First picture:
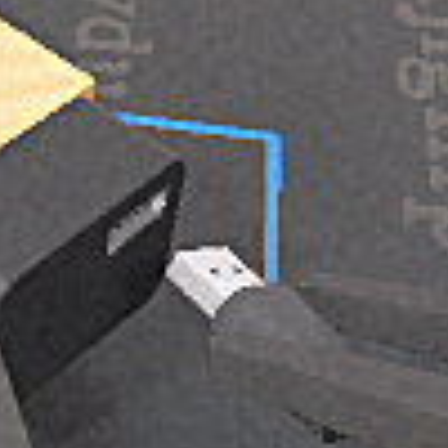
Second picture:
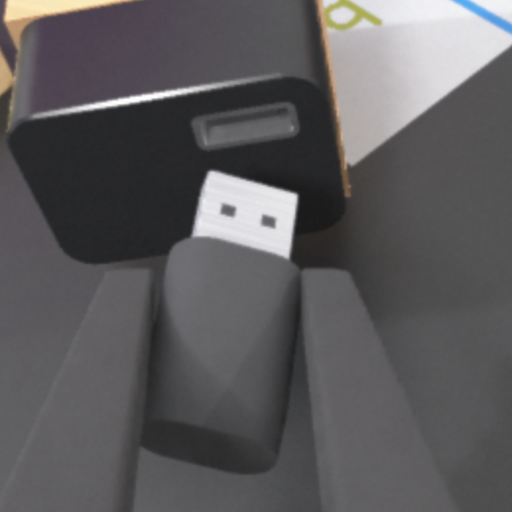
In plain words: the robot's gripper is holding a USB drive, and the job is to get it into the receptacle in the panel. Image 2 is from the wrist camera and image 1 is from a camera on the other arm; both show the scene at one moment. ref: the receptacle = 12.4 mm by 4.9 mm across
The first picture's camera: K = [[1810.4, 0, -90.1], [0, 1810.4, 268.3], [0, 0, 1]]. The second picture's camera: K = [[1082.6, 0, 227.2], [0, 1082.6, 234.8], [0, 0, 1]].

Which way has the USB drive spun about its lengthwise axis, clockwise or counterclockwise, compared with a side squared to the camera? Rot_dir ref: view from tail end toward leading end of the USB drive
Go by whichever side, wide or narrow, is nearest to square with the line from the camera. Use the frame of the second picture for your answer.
Clockwise
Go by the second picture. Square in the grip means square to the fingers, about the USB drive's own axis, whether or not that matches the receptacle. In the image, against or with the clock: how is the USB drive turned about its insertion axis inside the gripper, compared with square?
with the clock
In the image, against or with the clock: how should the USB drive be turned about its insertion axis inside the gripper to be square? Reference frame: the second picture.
against the clock
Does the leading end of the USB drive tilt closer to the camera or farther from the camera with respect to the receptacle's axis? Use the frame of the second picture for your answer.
Closer
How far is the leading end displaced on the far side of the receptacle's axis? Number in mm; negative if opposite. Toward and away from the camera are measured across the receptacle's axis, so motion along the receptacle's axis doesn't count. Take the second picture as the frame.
+0.1
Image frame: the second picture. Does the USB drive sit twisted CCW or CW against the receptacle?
It sits twisted 25.5° CW.
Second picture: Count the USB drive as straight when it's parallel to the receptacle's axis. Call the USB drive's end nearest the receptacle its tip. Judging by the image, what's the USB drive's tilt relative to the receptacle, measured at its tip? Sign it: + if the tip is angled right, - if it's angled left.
10.3°
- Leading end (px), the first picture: (195, 259)
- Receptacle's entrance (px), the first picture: (137, 220)
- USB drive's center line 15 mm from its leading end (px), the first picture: (260, 321)
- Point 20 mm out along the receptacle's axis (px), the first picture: (237, 288)
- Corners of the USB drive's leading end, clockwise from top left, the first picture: (177, 250), (225, 246), (212, 268), (164, 273)
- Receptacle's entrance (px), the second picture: (245, 126)
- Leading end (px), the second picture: (249, 191)
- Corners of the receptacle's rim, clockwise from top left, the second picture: (197, 121), (287, 106), (293, 131), (205, 145)
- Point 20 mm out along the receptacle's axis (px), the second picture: (252, 241)
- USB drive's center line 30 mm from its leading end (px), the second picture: (214, 394)
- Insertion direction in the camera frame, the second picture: [-0.03, -0.78, 0.63]
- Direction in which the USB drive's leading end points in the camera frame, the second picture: [0.15, -0.79, 0.59]
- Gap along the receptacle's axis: 11.6 mm
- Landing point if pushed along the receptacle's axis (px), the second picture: (245, 127)
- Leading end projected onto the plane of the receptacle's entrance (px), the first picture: (137, 220)
